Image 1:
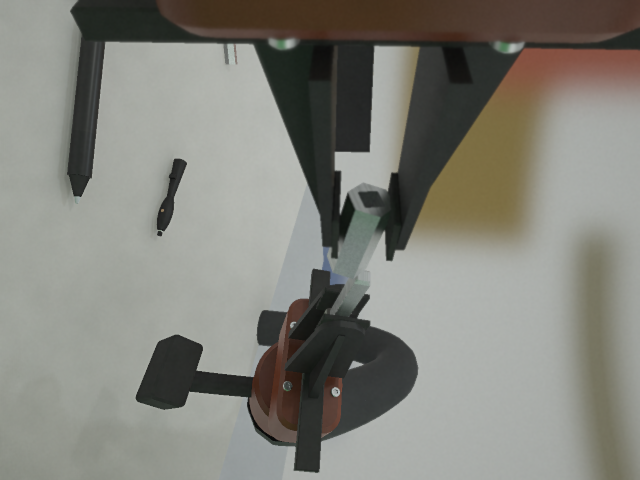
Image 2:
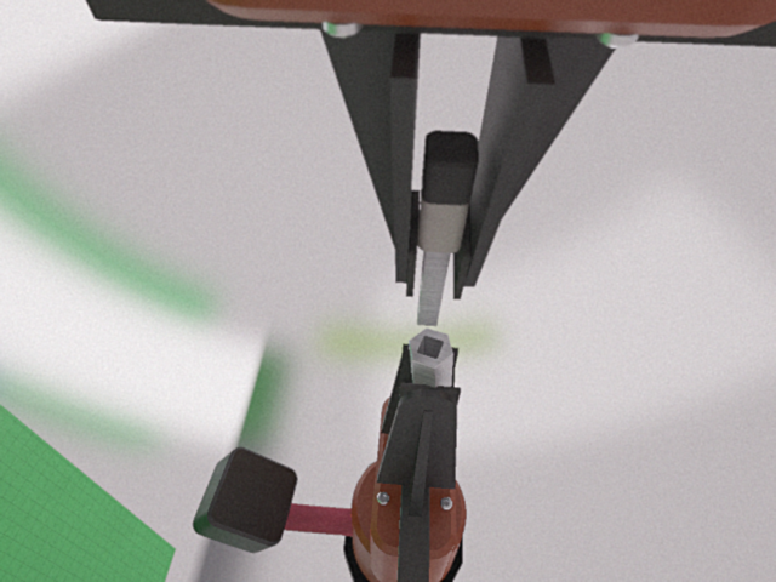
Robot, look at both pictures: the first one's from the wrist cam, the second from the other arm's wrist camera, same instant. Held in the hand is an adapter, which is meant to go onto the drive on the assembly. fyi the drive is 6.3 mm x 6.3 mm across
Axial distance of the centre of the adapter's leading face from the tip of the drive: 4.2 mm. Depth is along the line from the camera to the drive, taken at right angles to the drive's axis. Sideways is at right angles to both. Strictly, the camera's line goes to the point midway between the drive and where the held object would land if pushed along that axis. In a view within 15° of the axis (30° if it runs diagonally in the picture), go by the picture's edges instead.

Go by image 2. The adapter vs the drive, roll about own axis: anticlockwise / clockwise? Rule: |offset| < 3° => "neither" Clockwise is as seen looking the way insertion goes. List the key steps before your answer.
Across its leading end, its midline runs from (409, 340) to (451, 353)
Matched to the drive, that would run from (408, 346) to (452, 347)
So it's rolled about 18° anticlockwise
=> anticlockwise
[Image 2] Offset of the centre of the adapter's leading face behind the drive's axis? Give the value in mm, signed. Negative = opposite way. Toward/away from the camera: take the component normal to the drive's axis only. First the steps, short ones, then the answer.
Image 2: leading end at (430, 346), drive at (426, 318)
Image 1: leading end at (346, 262), drive at (363, 275)
Let g be the gap along the axis, d the offset away from image 2's camera, and s the offset to the right in image 2
s ≈ 2.4 mm
In image 2 it looks 8.4 mm out along the axis: 0.5 g - 0.87 d + 0.01 s = 8.4
In image 1 it looks 0.8 mm out along the axis: 0.58 g + 0.45 d + 0.68 s = 0.8
Solving: g = 4.2 mm, d = -7.2 mm
=> -7.2
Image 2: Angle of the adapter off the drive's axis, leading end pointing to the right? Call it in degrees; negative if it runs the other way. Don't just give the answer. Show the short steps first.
Leading end at (430, 346)
20 mm back along its center line: (431, 374)
If it were straight, that would be at (426, 372)
The difference has a component of 5.5 px to the right
At about 2.92 px/mm, that's 5.5 / 2.92 = 1.9 mm
Its tail end leans asin(1.9 / 20) = 5° that way, so its leading end points to the left
=> -5
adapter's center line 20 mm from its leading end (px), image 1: (361, 224)
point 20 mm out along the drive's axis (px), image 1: (382, 245)
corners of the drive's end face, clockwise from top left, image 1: (356, 268), (369, 270), (370, 283), (356, 280)
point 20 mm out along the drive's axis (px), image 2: (422, 347)
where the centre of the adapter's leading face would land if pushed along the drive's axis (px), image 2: (431, 340)
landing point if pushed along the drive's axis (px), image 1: (343, 268)
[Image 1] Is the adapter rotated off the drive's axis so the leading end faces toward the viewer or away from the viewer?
toward
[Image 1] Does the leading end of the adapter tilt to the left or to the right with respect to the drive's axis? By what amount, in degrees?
4° right
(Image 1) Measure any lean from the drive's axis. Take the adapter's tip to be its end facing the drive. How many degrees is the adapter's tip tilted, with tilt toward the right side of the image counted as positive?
4°
